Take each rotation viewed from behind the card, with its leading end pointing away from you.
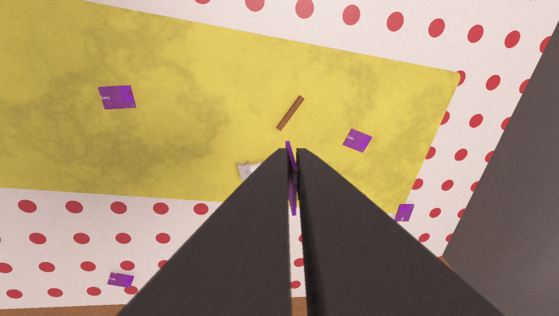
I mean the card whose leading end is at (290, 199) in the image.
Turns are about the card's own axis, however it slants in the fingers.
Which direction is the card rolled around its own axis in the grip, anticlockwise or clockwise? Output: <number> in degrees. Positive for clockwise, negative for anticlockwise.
-8.6
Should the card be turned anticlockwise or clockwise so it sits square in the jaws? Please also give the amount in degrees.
clockwise, 8.6°
